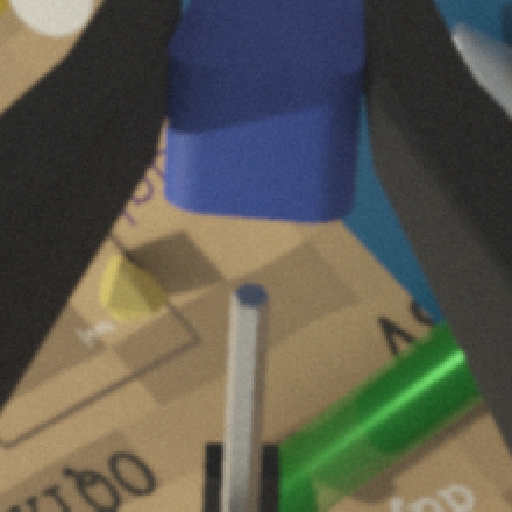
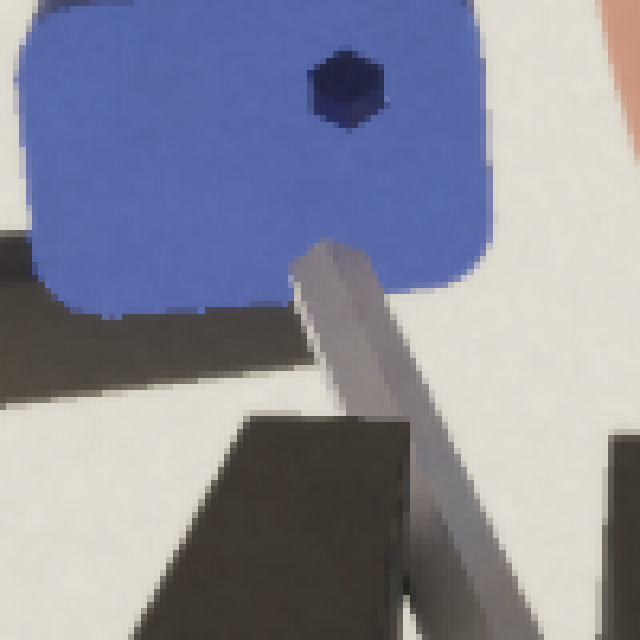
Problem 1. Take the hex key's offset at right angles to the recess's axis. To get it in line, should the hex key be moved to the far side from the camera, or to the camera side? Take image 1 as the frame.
To the far side from the camera, 1.5 mm.
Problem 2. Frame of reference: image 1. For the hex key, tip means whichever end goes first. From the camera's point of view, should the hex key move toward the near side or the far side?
Toward the far side.
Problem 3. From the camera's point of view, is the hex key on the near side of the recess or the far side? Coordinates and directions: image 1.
The near side.
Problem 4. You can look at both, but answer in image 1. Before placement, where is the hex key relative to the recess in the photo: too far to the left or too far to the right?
It's too far to the left.
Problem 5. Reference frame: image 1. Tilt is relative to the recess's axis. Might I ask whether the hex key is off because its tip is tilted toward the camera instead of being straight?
Yes
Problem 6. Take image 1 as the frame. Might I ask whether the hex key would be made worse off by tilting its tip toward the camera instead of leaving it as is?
Yes
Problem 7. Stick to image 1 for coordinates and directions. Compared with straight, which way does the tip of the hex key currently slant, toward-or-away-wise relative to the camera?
Toward the camera
